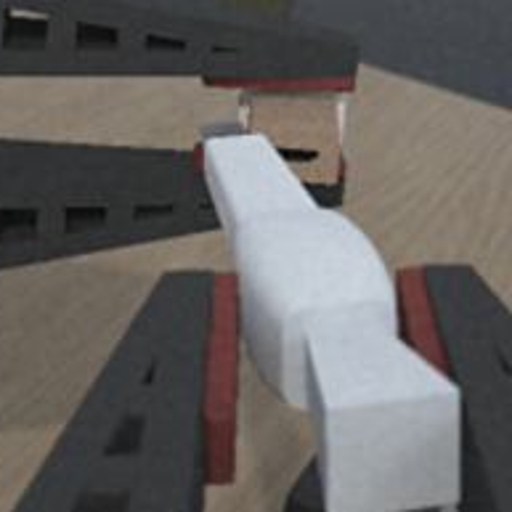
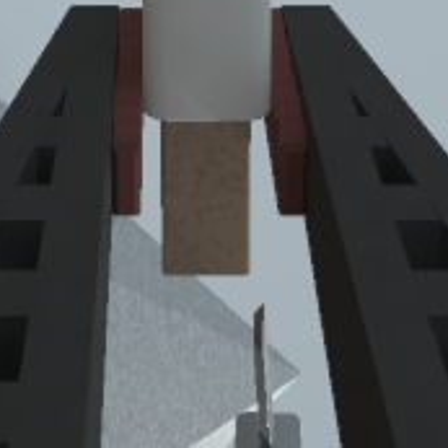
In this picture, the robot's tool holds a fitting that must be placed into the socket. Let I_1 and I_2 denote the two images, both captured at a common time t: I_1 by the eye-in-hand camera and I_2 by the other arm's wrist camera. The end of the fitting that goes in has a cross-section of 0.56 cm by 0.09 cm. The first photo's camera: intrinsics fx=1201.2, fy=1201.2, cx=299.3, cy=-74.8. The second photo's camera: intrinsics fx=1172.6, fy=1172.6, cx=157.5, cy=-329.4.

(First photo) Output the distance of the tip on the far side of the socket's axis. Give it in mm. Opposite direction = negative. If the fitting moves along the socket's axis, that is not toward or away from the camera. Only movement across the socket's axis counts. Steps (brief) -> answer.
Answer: The first photo: tip at (218, 125), socket at (293, 155)
The second photo: tip at (258, 327), socket at (203, 233)
Let g be the gap along the axis, d the offset away from the first photo's camera, and s the offset to the right in the first photo
s ≈ -9.5 mm
In the first photo it looks -4.2 mm out along the axis: 0.39 g + 0.92 d + 0.07 s = -4.2
In the second photo it looks 6.3 mm out along the axis: 0.86 g - 0.01 d - 0.51 s = 6.3
Solving: g = 1.6 mm, d = -4.5 mm
So: -4.5
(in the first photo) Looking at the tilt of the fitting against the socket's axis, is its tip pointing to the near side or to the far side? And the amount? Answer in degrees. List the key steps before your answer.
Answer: Tip at (218, 125)
50 mm back along its center line: (313, 305)
If it were straight, that would be at (196, 348)
The difference has a component of 36.6 px to the near side
At about 10.77 px/mm, that's 36.6 / 10.77 = 3.4 mm
Its back end leans asin(3.4 / 50) = 4° that way, so its tip points to the far side
So: Far side, 4 degrees
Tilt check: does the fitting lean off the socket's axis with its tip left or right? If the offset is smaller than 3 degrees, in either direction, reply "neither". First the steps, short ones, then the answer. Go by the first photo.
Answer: Tip at (218, 125)
50 mm back along its center line: (313, 305)
If it were straight, that would be at (196, 348)
The difference has a component of 116.9 px right
At about 11.87 px/mm, that's 116.9 / 11.87 = 9.8 mm
Its back end leans asin(9.8 / 50) = 11° that way, so its tip points left
So: Left
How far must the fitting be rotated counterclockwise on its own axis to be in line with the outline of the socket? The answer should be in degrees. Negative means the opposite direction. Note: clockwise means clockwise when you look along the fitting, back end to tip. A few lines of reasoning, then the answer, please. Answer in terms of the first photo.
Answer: Across its tip, its midline runs from (201, 127) to (236, 124)
Matched to the socket, that would run from (201, 125) to (236, 126)
So it's rolled about 6° counterclockwise
So: -6
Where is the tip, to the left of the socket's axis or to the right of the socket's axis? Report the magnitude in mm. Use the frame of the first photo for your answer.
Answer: Left, 9.5 mm
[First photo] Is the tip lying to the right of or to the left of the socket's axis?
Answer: Left
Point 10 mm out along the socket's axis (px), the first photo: (295, 188)
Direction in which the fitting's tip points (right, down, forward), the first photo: [-0.23, -0.14, 0.96]
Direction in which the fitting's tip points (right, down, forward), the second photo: [-0.08, -0.96, -0.27]
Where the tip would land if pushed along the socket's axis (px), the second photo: (258, 306)
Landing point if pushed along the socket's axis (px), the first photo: (219, 121)
